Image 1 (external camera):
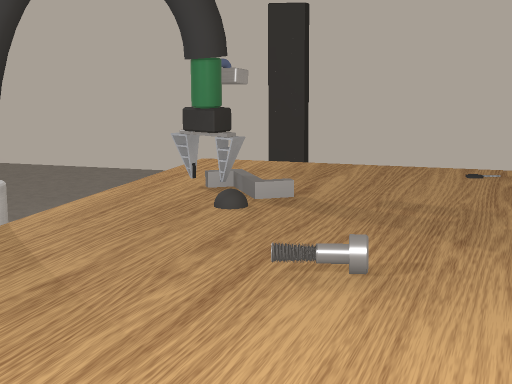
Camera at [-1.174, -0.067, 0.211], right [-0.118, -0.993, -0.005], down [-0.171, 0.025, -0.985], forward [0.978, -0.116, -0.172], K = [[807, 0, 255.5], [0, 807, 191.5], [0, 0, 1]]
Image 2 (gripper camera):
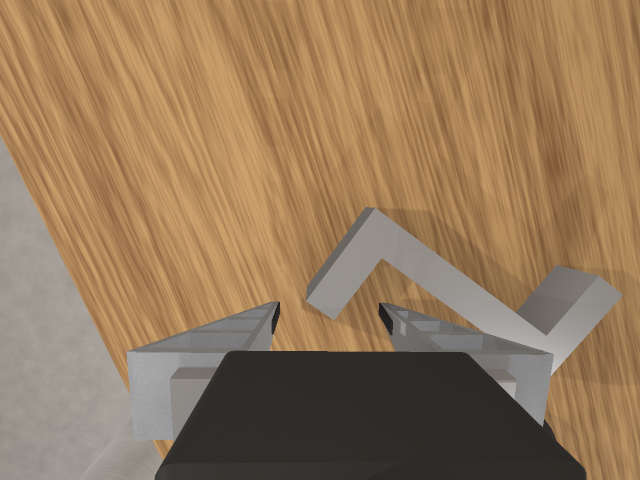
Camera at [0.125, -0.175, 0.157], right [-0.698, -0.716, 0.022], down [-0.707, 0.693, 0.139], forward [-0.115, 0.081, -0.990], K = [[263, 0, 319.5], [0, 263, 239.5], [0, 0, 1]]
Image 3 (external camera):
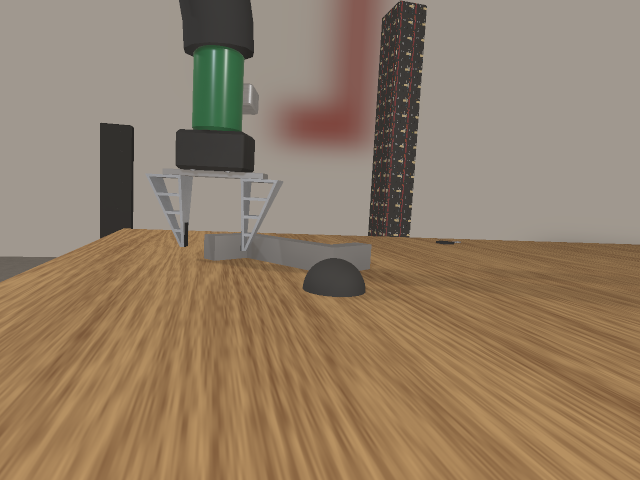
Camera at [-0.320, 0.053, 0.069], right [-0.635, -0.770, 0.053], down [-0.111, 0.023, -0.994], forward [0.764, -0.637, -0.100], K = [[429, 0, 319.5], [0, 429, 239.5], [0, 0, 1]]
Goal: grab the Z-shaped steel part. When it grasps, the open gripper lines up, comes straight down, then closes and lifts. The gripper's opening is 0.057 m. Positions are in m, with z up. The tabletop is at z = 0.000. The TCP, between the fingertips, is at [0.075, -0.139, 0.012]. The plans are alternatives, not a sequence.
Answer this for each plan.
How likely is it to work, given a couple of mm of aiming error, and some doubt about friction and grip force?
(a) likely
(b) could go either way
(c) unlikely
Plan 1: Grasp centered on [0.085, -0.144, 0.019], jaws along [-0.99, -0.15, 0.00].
b
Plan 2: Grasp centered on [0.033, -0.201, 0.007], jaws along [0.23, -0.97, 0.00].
a
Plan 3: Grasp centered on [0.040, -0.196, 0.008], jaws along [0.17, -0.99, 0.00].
a
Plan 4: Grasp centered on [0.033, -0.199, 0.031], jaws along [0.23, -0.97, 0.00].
c
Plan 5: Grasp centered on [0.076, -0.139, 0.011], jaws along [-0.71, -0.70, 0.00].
c
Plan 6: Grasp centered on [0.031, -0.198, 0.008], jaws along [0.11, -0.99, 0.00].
a
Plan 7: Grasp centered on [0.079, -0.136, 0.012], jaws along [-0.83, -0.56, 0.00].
c
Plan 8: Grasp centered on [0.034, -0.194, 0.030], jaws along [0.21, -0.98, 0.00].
c
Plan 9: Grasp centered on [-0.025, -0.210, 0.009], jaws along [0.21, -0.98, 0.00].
c
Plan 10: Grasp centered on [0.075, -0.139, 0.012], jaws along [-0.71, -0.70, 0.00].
c
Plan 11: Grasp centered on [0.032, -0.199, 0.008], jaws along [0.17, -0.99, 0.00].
a
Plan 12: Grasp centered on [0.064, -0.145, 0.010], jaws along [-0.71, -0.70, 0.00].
c
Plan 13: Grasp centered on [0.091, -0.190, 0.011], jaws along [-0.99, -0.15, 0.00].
c
